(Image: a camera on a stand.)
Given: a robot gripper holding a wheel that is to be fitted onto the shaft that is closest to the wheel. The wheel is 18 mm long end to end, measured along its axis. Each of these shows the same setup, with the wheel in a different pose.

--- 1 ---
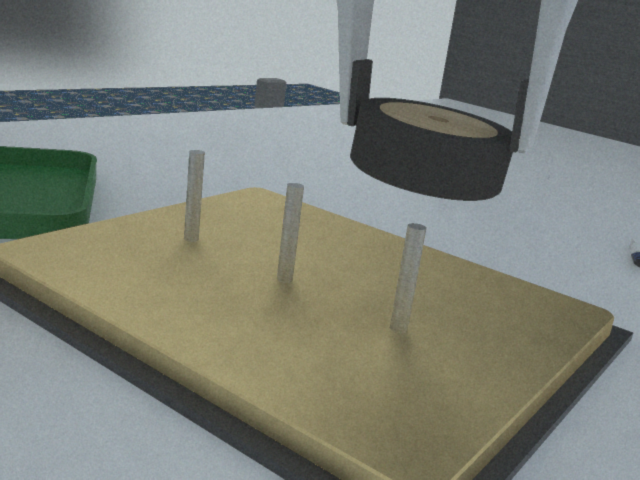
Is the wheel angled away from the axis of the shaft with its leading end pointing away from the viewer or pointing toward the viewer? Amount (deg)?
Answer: 1 degree away

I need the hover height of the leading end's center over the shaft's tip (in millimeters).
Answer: 18.5

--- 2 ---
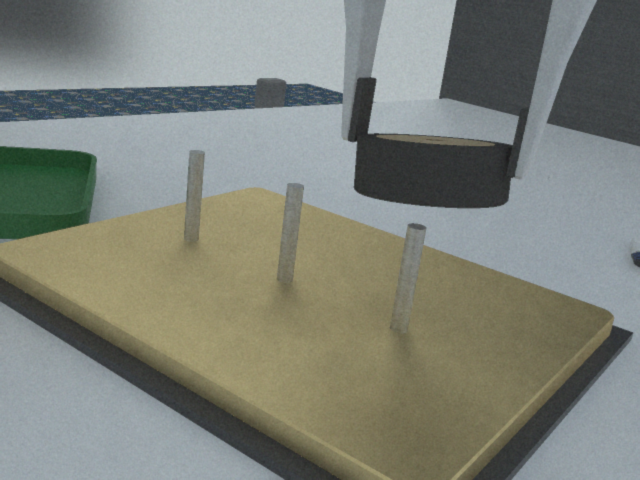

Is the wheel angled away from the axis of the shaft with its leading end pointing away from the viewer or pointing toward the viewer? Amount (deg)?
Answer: 8 degrees toward

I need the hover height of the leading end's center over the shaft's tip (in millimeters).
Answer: 11.7

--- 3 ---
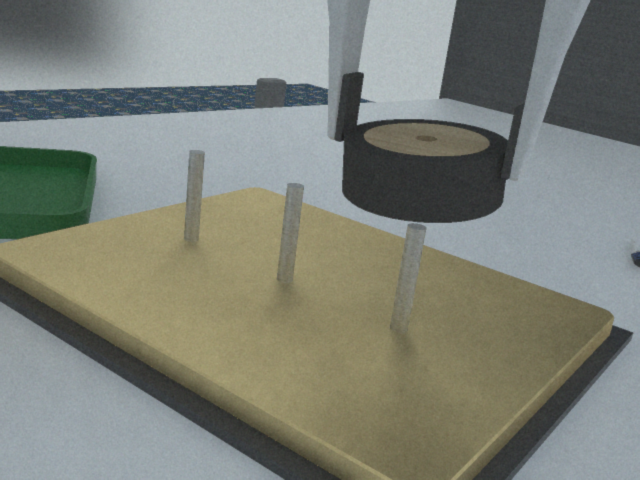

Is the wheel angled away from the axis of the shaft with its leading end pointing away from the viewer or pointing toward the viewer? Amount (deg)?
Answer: 4 degrees away

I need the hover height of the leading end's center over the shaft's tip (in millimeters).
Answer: 14.3

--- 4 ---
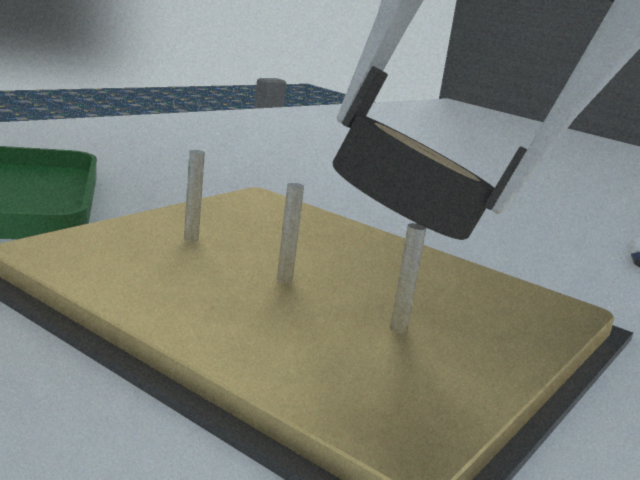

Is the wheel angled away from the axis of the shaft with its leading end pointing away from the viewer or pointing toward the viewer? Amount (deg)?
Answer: 8 degrees toward

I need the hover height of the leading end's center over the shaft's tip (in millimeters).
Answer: 9.7

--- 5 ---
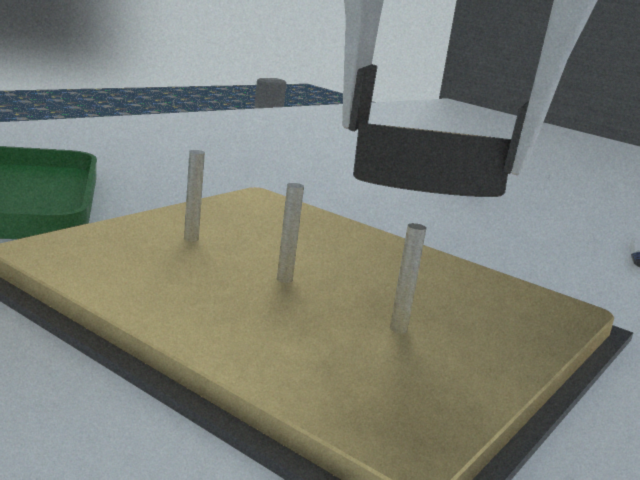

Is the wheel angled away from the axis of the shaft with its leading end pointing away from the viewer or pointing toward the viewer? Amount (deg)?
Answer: 10 degrees toward

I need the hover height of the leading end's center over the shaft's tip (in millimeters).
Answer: 13.8

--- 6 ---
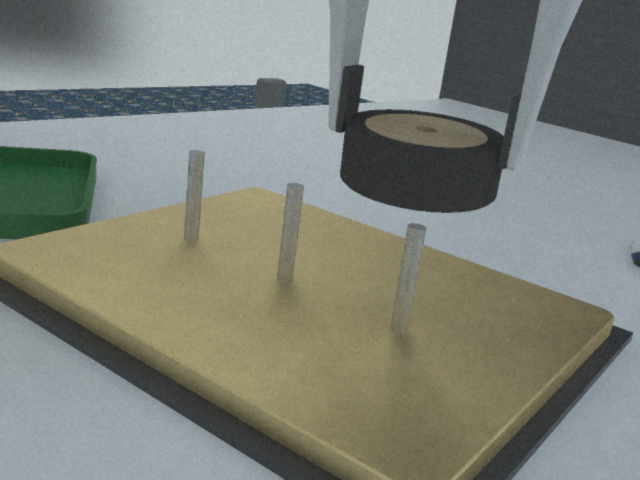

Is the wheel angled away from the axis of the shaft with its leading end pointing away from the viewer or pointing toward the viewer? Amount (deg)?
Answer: 3 degrees away

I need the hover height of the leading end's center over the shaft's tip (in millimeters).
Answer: 15.8

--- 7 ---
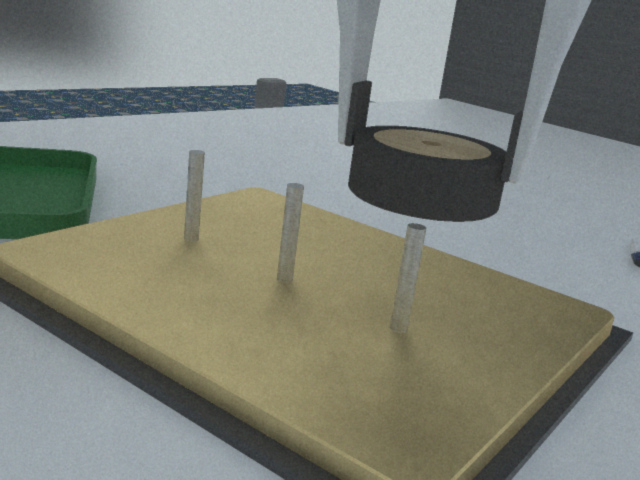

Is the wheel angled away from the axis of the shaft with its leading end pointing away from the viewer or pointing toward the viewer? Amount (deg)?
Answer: 0 degrees

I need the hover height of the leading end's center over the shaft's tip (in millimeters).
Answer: 10.2
